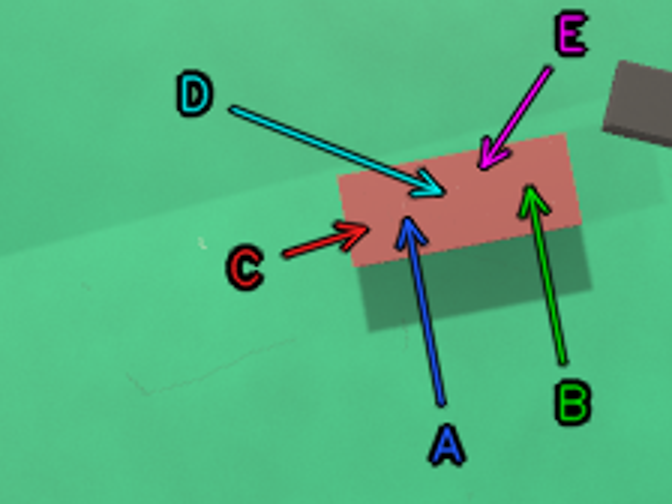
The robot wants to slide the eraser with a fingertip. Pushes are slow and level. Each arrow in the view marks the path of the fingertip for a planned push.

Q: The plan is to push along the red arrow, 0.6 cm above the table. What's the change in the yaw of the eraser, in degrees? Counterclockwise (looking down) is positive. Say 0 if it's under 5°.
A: 0
